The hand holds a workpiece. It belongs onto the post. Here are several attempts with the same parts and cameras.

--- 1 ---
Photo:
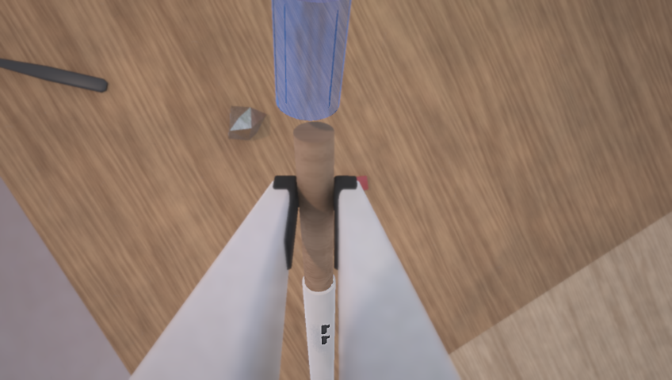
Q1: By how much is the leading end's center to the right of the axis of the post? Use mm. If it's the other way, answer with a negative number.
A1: -1
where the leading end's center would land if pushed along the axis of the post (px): (309, 126)

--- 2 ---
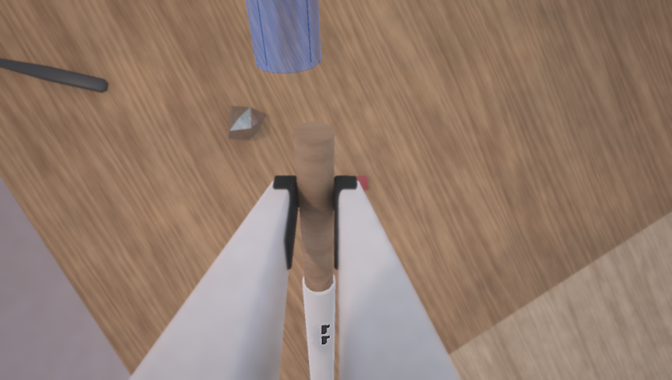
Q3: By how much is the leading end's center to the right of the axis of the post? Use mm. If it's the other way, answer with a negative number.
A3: -4
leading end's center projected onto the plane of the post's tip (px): (293, 117)

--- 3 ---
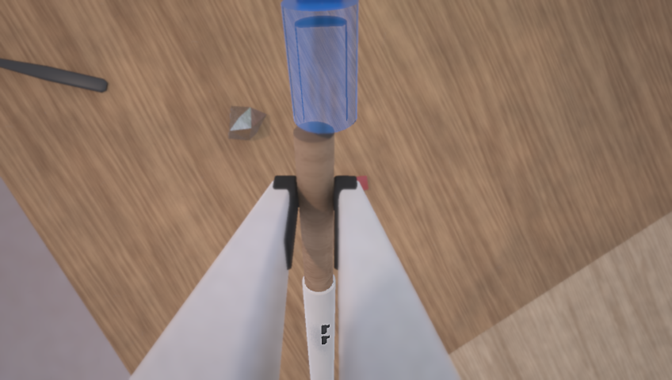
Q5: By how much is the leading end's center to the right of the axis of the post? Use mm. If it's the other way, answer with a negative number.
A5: +2
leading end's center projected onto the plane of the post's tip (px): (325, 130)

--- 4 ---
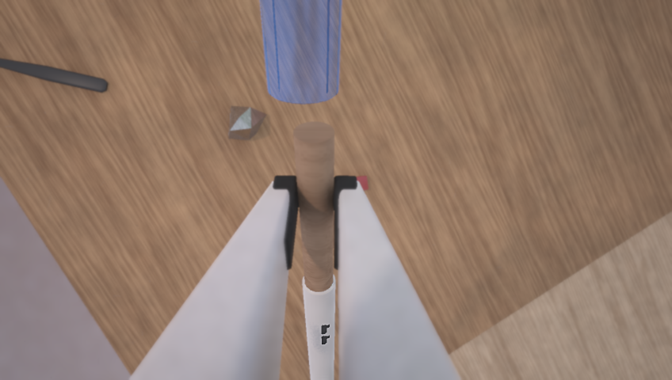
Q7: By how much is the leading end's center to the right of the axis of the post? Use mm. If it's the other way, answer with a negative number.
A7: -2
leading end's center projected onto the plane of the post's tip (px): (306, 139)

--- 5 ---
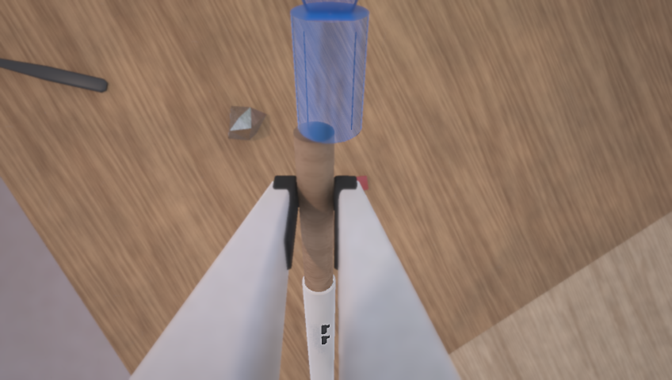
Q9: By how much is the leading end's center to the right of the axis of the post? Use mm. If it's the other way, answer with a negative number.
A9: +3
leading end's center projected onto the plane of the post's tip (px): (329, 134)

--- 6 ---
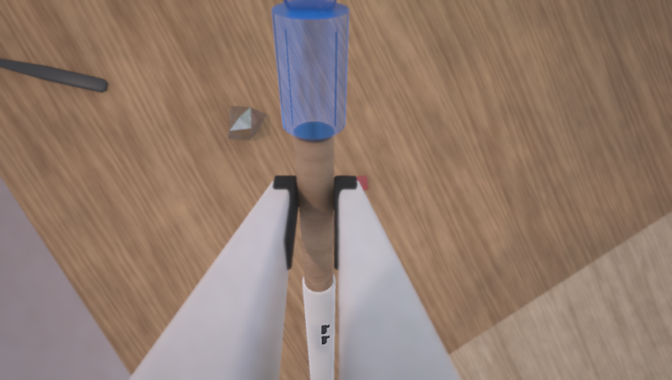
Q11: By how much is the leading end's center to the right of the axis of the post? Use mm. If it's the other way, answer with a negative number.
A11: 0
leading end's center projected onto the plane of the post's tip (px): (314, 131)

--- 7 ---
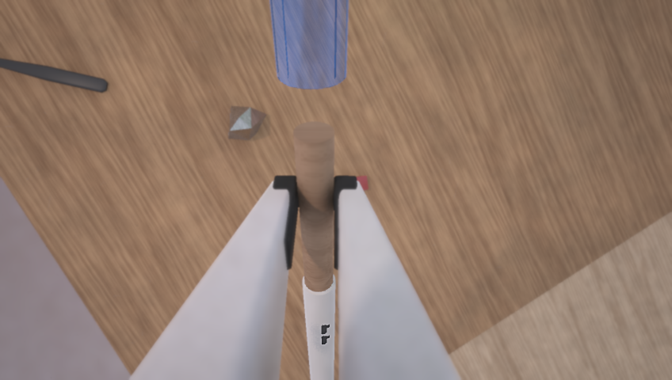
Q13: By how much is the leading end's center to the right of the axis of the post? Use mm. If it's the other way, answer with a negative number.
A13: 0
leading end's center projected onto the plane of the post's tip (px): (313, 131)

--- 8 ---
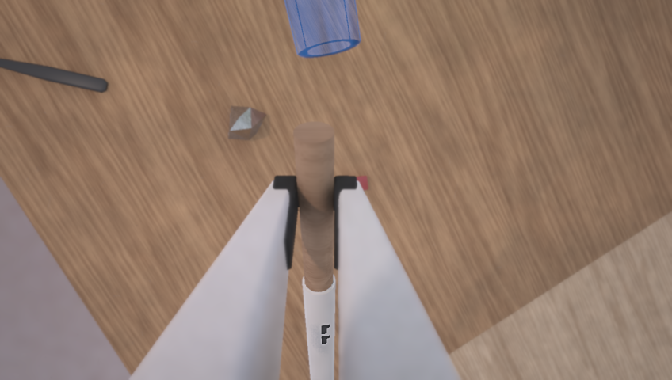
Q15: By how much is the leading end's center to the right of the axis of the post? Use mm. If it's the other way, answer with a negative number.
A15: +3
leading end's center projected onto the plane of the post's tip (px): (329, 115)
